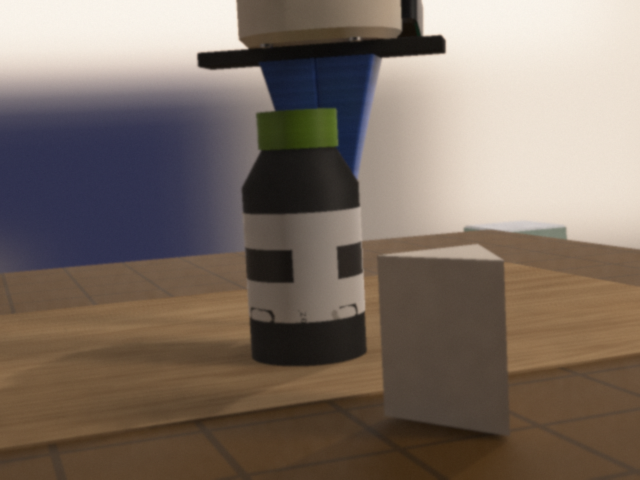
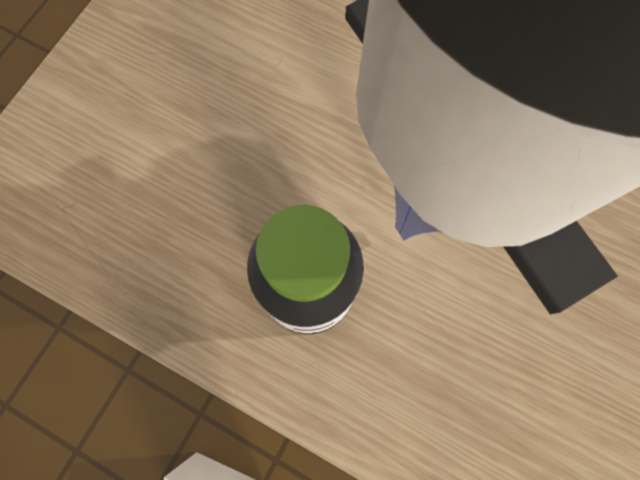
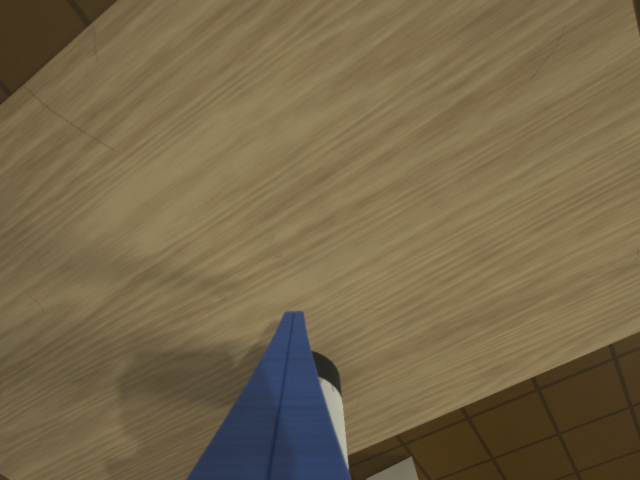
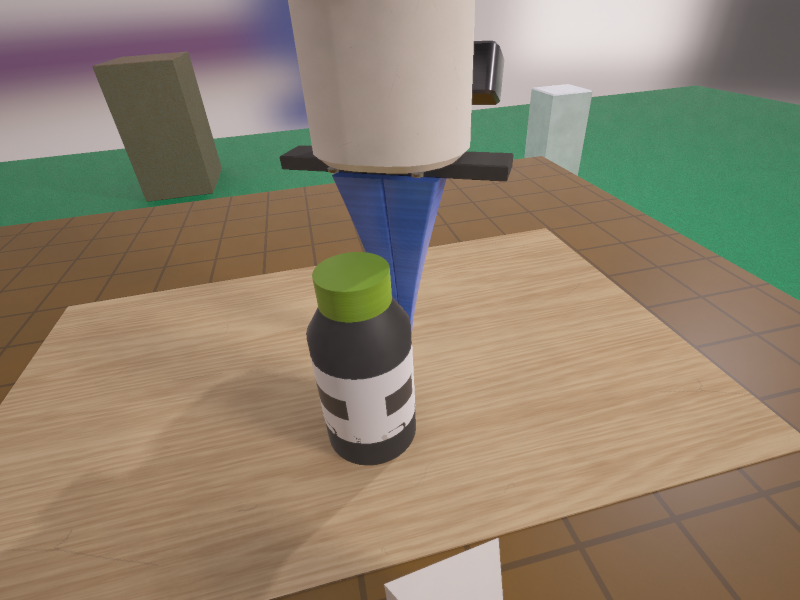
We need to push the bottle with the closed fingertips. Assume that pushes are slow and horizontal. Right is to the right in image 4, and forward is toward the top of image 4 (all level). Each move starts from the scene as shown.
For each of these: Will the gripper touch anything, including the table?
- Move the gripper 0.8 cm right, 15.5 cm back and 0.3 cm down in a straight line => Yes
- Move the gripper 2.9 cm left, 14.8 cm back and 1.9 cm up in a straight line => Yes
